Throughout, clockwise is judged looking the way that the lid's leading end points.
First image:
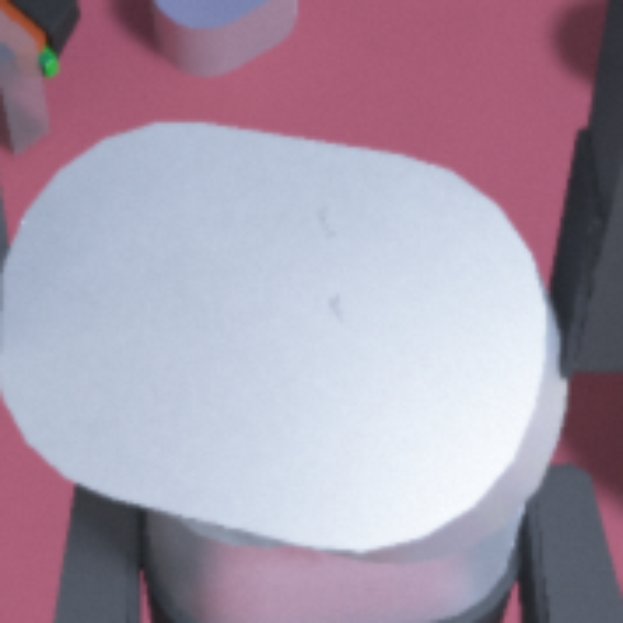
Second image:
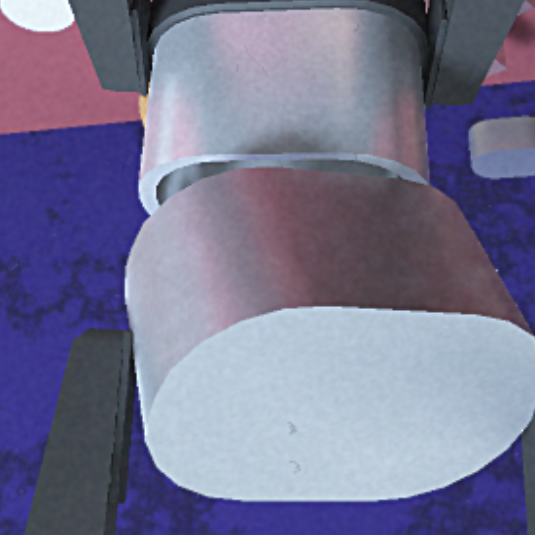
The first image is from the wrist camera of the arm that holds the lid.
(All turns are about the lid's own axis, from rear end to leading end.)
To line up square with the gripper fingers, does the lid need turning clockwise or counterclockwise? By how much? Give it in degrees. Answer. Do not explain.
Counterclockwise, 13°
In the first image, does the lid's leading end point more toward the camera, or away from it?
Away
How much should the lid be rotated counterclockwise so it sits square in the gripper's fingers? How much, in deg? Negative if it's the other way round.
13
